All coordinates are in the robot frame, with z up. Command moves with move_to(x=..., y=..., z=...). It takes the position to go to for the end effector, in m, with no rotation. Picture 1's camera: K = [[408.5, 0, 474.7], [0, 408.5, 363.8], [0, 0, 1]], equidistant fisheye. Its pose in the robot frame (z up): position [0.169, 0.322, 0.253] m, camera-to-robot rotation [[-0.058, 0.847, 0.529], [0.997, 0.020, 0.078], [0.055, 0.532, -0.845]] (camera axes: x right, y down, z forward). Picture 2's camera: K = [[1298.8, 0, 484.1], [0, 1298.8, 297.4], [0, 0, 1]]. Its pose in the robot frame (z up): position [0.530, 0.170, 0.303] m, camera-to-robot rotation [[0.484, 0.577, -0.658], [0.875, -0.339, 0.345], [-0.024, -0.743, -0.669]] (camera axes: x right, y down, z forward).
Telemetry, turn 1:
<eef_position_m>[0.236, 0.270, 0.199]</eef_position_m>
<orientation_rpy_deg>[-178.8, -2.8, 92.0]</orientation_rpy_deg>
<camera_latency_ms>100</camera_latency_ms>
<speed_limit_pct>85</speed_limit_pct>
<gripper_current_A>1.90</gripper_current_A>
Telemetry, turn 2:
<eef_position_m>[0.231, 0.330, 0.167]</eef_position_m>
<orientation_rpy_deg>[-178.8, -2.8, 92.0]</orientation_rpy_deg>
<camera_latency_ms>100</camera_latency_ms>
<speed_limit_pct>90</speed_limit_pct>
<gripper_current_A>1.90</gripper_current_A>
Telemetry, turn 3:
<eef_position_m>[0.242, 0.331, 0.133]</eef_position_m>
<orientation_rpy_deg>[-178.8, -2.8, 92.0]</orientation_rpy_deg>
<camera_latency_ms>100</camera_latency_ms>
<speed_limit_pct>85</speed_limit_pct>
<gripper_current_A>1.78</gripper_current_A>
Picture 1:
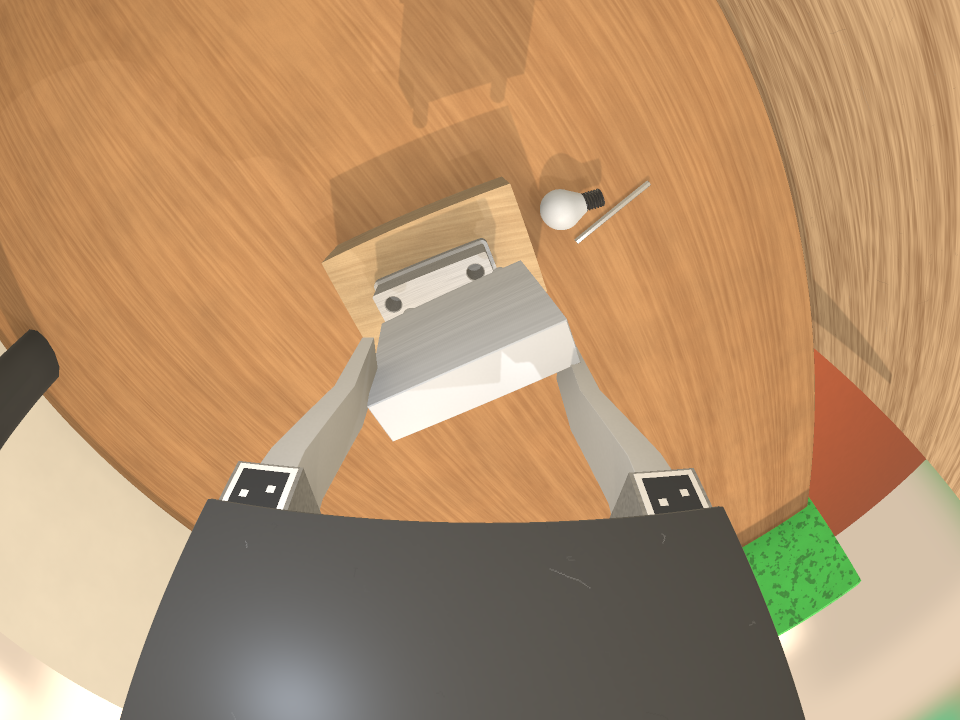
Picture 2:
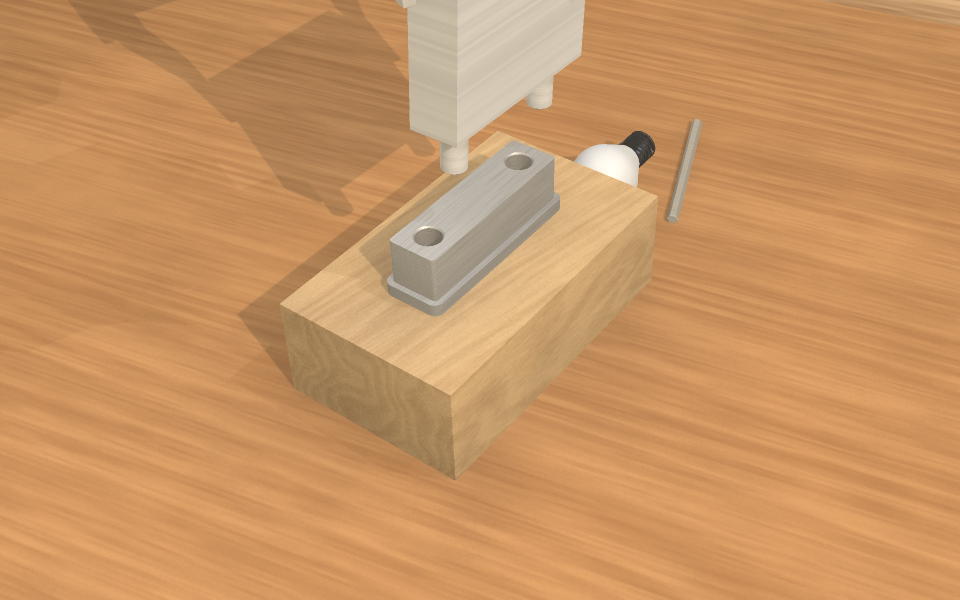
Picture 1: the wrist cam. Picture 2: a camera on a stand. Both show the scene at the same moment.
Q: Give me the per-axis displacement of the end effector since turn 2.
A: [0.011, 0.001, -0.034]

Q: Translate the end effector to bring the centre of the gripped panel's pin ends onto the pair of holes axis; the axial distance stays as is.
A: move_to(x=0.246, y=0.320, z=0.133)
